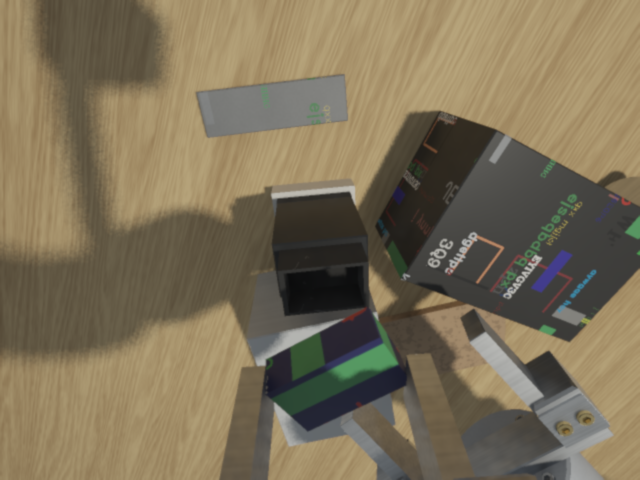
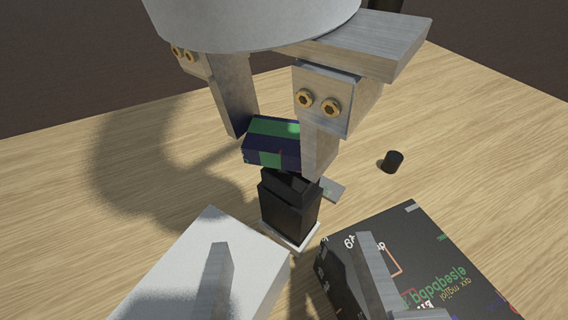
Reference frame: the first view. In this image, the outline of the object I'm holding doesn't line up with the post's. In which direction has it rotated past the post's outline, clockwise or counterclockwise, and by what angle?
Counterclockwise, 26°.
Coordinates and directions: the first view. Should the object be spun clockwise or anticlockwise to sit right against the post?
clockwise
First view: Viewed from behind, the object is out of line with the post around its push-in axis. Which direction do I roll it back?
Clockwise
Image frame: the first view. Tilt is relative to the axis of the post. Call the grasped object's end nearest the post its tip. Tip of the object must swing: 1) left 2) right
2
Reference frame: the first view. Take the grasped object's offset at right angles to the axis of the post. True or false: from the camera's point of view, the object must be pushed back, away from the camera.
False
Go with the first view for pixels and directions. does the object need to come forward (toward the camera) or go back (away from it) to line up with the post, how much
forward, 7 mm
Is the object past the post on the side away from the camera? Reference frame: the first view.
Yes
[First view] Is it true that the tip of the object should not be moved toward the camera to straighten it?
Yes
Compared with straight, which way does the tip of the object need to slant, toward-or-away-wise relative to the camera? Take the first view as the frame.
Away from the camera
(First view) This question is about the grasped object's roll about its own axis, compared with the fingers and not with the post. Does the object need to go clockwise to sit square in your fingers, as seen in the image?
Yes
